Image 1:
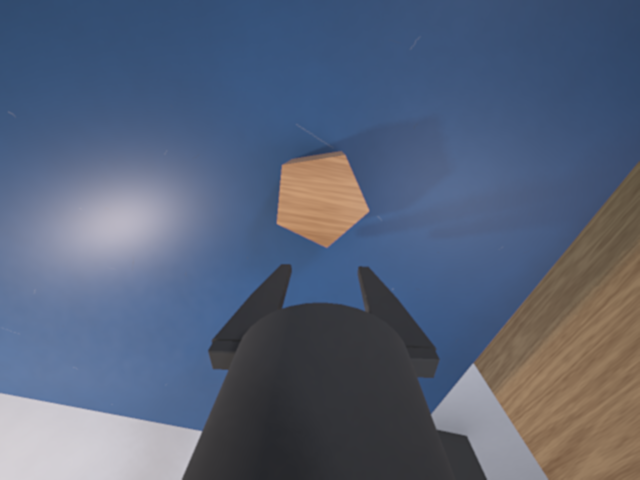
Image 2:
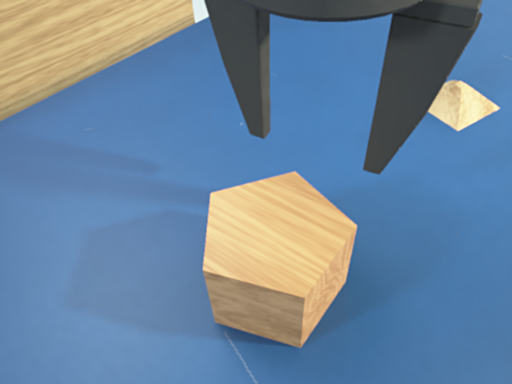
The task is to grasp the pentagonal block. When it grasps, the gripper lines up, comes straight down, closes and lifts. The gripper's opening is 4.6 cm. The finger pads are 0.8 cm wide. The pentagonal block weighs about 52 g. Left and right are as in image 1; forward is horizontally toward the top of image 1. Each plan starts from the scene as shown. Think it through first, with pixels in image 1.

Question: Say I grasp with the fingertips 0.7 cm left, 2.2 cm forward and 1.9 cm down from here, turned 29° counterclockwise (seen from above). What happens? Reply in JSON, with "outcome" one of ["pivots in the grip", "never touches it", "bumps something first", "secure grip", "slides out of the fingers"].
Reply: Open fingertips: (289, 243) and (343, 216)
Their height above the table: 1.8 cm
Way in: a finger hits the pentagonal block at (351, 220).
Answer: {"outcome": "bumps something first"}

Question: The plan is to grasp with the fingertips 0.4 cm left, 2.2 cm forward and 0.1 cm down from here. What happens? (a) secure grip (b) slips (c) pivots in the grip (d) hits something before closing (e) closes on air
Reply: Open fingertips: (284, 239) and (353, 241)
Their height above the table: 3.7 cm
Way in: clear.
The fingers overlap it by 0.2 cm from their tips.
They meet a corner or a slope.
That's too steep for friction to hold.
Answer: b

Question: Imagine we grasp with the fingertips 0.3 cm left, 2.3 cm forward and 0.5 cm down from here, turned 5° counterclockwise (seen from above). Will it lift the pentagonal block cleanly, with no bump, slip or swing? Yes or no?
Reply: Open fingertips: (287, 237) and (355, 234)
Their height above the table: 3.2 cm
Way in: clear.
The fingers overlap it by 0.7 cm from their tips.
They meet a corner or a slope.
That's too steep for friction to hold.
Answer: No
